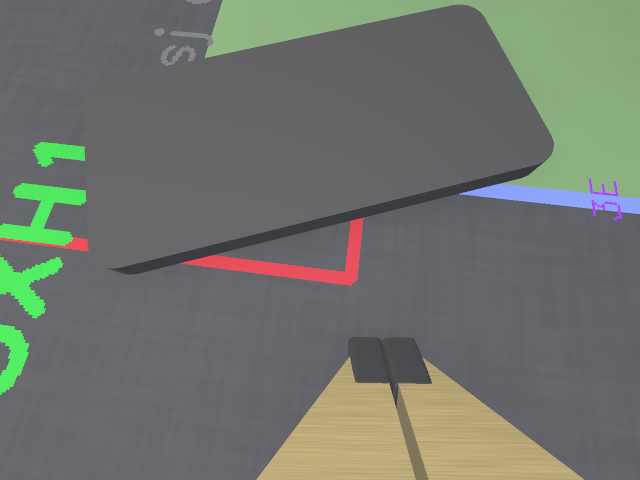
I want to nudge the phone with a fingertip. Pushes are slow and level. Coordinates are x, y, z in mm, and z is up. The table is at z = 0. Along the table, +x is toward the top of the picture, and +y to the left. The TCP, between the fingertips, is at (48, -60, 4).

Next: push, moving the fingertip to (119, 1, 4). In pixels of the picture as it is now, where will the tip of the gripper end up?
(185, 132)

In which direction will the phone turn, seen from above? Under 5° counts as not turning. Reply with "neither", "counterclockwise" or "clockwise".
clockwise

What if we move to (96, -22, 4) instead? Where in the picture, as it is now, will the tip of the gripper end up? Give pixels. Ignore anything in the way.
(249, 192)
